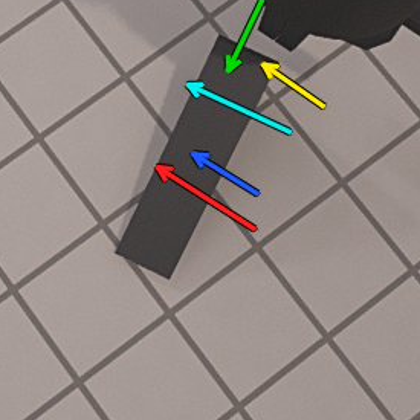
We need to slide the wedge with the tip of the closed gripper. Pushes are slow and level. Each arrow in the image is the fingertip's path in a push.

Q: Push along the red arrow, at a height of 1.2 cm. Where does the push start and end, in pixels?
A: From [254, 228] to [157, 167]

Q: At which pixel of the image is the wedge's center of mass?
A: [204, 137]

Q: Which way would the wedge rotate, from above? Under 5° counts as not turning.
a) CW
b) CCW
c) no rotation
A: a
